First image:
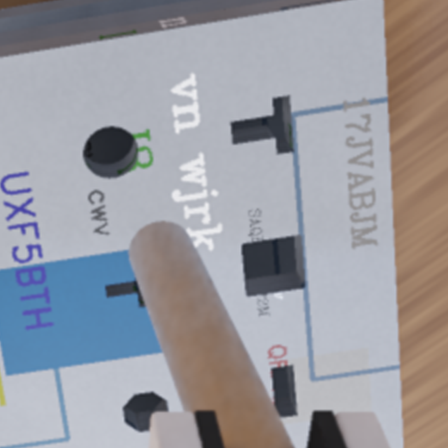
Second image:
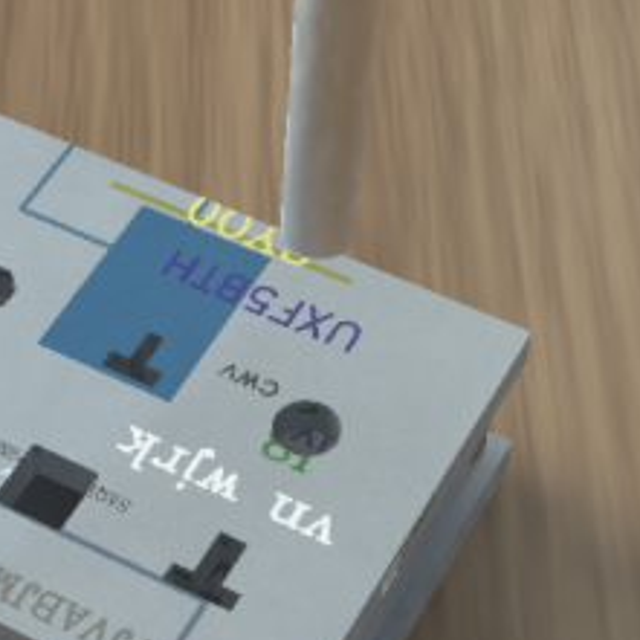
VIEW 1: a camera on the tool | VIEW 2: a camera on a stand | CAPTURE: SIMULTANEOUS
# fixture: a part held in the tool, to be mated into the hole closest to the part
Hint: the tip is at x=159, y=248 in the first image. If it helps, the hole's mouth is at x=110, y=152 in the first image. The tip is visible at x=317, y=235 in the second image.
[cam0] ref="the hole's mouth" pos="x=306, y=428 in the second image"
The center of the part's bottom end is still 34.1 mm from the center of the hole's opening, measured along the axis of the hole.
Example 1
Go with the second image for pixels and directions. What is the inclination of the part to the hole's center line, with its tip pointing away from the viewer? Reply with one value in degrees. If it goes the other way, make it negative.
+2
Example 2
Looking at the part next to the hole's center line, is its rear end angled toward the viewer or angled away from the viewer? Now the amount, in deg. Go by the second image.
2° toward
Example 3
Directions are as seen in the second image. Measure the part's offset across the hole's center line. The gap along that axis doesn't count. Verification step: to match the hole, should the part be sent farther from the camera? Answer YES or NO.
YES
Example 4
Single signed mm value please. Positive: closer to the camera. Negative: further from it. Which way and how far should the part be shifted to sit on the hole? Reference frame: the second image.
-2.3
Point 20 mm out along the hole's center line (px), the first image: x=127, y=209
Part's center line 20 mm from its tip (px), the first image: x=193, y=327
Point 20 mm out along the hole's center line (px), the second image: x=313, y=310
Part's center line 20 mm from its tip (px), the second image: x=329, y=93
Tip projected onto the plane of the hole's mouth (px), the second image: x=305, y=445
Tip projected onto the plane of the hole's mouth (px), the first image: x=125, y=143
